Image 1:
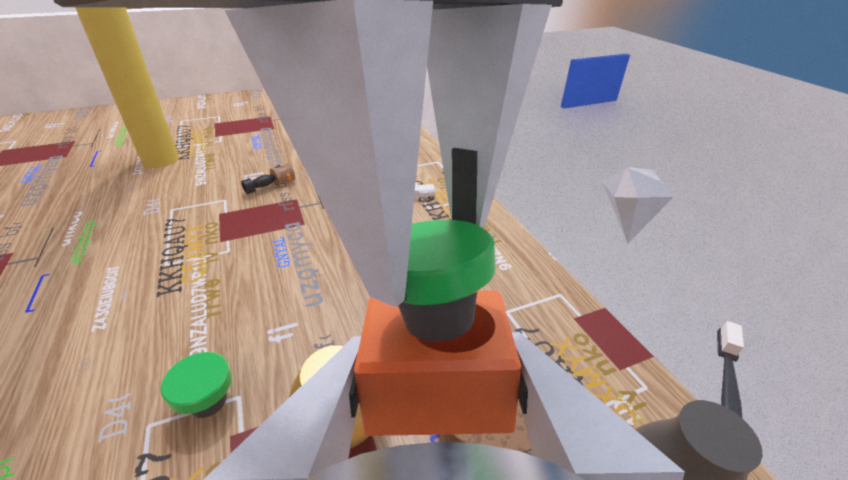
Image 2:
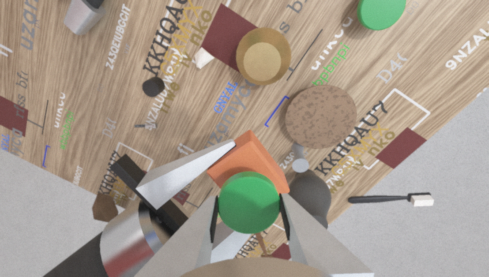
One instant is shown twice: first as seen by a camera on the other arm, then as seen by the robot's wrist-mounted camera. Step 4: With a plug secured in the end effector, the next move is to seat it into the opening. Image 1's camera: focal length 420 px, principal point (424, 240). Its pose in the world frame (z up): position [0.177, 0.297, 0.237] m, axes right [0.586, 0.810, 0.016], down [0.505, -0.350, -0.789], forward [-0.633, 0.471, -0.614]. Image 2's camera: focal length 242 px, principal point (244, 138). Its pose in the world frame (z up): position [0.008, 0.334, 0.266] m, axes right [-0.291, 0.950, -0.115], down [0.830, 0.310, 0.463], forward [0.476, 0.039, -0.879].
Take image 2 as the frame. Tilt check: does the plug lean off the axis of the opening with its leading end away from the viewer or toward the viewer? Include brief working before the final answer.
If it were straight, the plug would be seen about 30° from end-on
It's seen about 25° from end-on
Its tail end leans 30 - 25 = 5° toward the viewer, so its leading end points away from the viewer
Final answer: away
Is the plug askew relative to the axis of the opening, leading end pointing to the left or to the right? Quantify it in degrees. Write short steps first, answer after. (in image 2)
Leading end at (248, 186)
20 mm back along its center line: (248, 201)
If it were straight, that would be at (248, 204)
The difference has a component of 0.2 px to the right
At about 1.71 px/mm, that's 0.2 / 1.71 = 0.1 mm
Its tail end leans asin(0.1 / 20) = 0° that way
Final answer: 0°
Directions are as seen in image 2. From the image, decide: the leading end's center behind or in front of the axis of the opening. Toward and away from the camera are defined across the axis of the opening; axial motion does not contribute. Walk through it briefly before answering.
Image 2: leading end at (248, 186), opening at (252, 189)
Image 1: leading end at (439, 320), opening at (453, 323)
Let g be the gap along the axis, d the offset away from image 2's camera, and s the offset to the right in image 2
s ≈ -2.7 mm
In image 2 it looks -1.8 mm out along the axis: 0.51 g + 0.86 d + 0.01 s = -1.8
In image 1 it looks 1.1 mm out along the axis: 0.78 g - 0.31 d + 0.54 s = 1.1
Solving: g = 2.0 mm, d = -3.2 mm
Final answer: in front
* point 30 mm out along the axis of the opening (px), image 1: (452, 237)
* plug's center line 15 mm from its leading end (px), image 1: (434, 277)
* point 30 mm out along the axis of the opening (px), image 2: (254, 217)
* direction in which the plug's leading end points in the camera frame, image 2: [0.00, -0.23, 0.97]
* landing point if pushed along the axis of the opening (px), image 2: (248, 185)
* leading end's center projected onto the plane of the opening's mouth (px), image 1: (439, 325)
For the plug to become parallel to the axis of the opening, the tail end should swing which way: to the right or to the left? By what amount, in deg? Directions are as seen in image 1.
4° right
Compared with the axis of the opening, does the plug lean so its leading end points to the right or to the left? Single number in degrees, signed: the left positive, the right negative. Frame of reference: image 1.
-4
